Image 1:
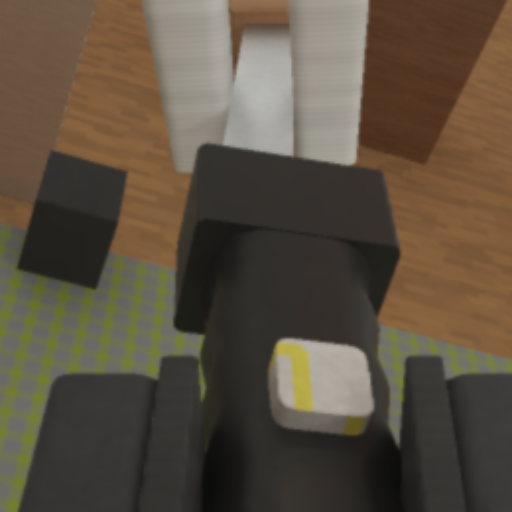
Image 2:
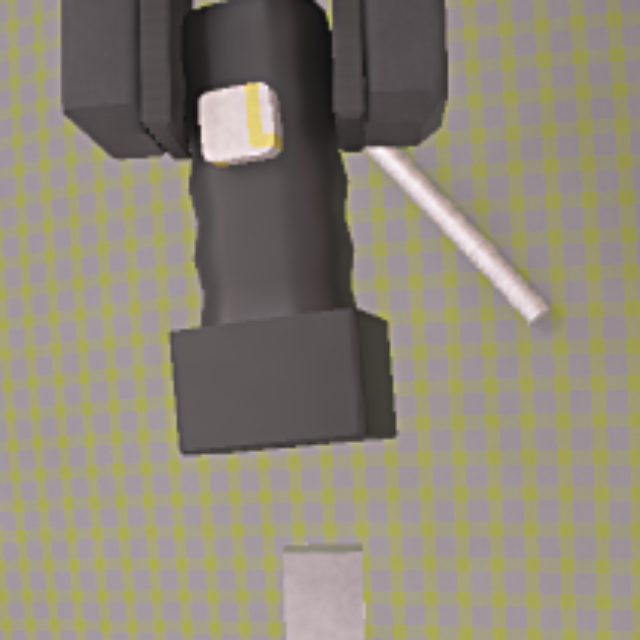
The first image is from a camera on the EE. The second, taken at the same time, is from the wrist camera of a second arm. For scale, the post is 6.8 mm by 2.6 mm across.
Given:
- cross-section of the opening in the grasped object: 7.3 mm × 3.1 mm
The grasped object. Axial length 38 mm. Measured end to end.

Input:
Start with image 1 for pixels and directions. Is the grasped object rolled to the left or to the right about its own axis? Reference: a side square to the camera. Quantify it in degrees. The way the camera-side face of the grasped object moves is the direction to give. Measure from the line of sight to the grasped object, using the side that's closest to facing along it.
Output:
16° right
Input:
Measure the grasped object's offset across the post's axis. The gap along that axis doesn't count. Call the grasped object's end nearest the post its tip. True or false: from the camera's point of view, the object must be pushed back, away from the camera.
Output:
True
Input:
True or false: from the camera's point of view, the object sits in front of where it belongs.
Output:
True
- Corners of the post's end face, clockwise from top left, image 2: (284, 545), (362, 543), (361, 552), (282, 553)
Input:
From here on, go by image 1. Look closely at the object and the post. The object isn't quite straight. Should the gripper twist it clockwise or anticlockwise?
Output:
anticlockwise
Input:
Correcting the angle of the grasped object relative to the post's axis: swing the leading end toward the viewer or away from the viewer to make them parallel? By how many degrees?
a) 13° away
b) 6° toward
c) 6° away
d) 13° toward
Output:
a
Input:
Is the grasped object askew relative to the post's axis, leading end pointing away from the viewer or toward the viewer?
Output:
Toward
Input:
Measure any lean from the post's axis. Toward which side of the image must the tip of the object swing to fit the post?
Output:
Right
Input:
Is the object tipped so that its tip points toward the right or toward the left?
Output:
Its tip points toward the left.
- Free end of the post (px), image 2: (322, 548)
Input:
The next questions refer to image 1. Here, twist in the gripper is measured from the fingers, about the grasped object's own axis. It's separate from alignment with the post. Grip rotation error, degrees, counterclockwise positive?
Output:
-13°
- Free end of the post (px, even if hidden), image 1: (256, 175)
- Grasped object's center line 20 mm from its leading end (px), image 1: (291, 381)
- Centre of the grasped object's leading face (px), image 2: (291, 446)
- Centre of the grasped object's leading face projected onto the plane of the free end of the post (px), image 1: (281, 168)
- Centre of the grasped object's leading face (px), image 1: (279, 209)
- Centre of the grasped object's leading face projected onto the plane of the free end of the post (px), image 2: (295, 551)
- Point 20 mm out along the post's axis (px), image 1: (246, 275)
